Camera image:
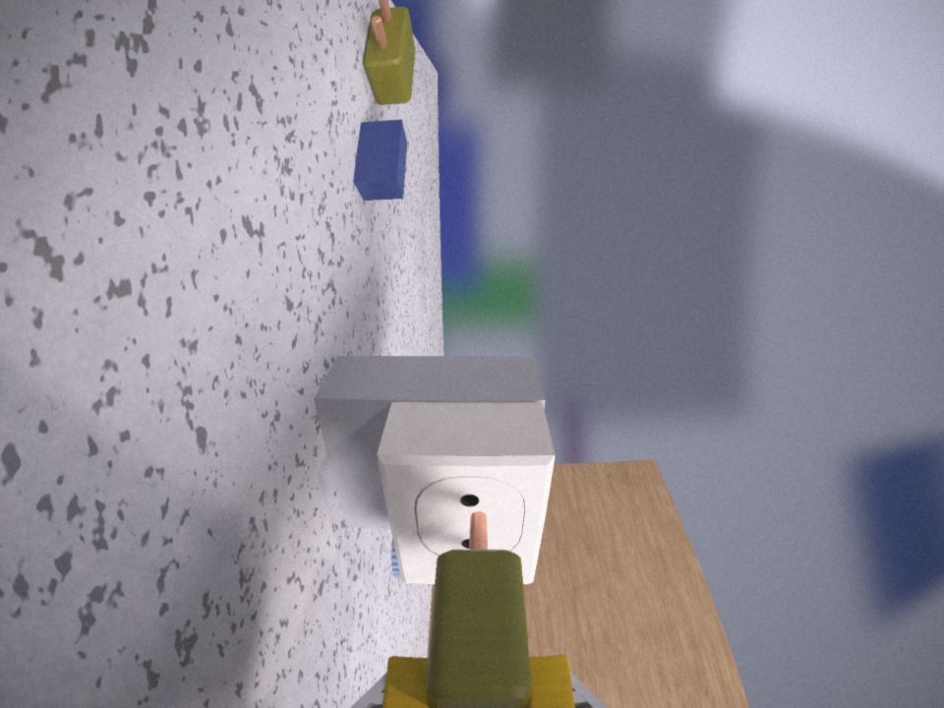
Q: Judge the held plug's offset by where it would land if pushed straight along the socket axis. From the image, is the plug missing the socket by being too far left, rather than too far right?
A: No
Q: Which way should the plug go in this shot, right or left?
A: It should go left.
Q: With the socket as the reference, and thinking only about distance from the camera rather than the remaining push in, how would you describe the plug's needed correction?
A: Closer to the camera
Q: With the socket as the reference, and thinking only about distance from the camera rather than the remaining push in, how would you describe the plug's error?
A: Further from the camera than the target
